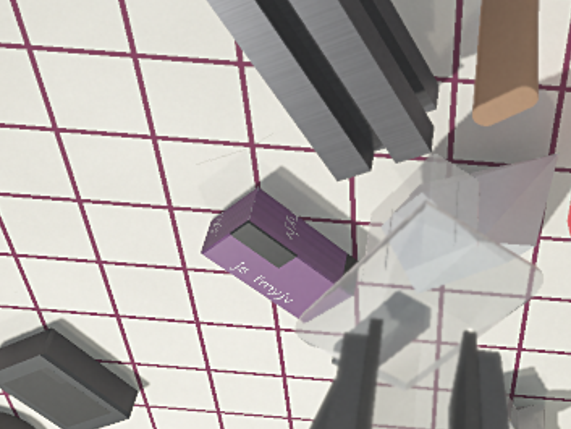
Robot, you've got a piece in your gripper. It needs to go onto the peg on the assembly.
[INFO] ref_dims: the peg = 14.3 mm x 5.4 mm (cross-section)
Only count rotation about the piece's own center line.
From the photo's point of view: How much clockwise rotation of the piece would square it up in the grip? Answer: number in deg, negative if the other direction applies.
-30
